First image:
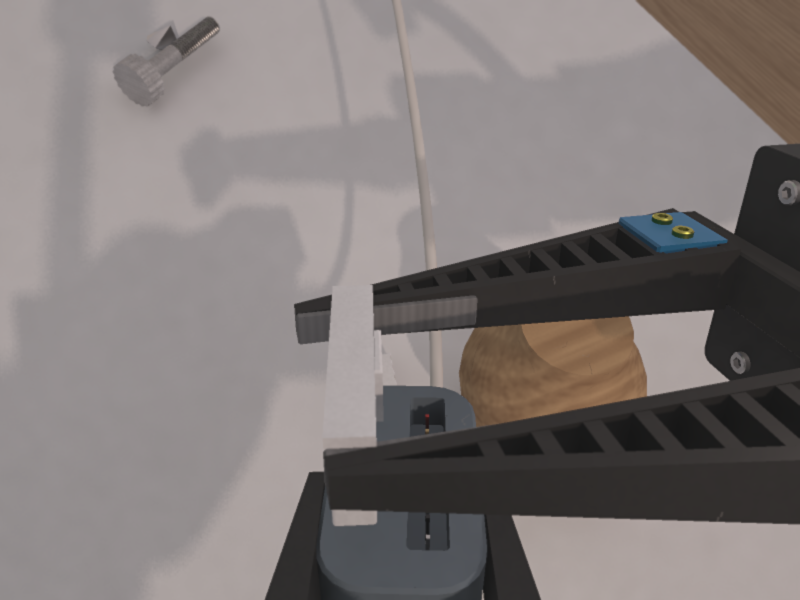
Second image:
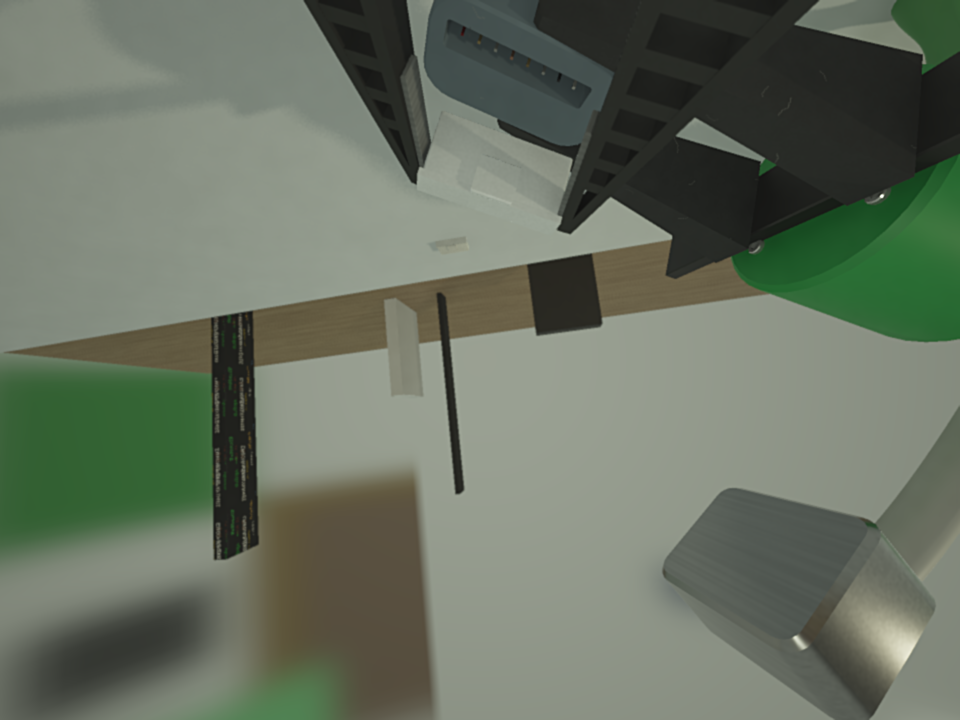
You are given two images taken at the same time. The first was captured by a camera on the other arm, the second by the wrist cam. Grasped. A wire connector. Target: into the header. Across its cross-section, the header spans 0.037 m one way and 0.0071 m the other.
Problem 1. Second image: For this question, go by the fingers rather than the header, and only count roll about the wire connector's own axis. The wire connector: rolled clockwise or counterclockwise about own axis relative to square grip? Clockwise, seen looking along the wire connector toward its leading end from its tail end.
clockwise
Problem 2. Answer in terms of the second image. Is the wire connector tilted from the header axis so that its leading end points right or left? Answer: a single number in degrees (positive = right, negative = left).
0
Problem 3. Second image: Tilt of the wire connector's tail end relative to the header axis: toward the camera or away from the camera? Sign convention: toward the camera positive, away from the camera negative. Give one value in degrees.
0
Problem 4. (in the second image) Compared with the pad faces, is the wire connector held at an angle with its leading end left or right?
left
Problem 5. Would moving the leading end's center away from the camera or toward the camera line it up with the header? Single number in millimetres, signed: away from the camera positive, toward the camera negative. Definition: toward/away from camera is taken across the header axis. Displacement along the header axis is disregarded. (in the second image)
-13.0
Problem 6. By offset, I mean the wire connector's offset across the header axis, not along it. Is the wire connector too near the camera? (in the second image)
No
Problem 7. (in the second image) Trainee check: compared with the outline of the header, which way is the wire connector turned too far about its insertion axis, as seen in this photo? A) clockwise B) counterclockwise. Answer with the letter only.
B
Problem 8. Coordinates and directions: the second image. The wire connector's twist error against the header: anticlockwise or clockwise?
The twist error is anticlockwise.
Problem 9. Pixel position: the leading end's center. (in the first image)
[355, 438]
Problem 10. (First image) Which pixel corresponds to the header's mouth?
[427, 464]
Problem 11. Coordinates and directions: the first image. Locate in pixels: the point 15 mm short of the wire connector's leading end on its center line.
[352, 371]
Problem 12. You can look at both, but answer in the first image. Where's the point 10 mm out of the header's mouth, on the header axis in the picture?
[429, 425]
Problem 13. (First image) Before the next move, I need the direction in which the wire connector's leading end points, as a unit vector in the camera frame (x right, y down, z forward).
[0.00, 0.84, 0.55]
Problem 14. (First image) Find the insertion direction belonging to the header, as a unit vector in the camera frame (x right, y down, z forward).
[0.00, 0.84, 0.55]
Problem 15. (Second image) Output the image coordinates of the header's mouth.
[518, 67]
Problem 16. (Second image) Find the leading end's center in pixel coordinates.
[506, 142]
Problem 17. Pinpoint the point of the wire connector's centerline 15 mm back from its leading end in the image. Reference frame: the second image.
[492, 191]
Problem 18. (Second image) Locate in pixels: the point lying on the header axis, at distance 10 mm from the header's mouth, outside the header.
[507, 102]
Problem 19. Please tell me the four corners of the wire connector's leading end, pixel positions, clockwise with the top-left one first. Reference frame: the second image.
[441, 109], [573, 158], [564, 172], [439, 127]
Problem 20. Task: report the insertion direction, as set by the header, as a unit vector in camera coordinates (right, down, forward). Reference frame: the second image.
[0.26, -0.95, 0.16]
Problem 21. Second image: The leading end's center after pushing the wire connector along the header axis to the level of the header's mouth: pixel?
[515, 111]
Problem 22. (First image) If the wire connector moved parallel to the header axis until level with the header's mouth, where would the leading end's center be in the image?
[357, 478]
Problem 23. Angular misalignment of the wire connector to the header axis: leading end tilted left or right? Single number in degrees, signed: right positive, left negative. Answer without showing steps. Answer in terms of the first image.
0
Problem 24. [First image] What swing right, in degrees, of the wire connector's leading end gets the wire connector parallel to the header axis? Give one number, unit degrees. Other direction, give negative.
0
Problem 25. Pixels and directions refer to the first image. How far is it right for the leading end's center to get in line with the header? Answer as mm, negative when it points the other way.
12.9
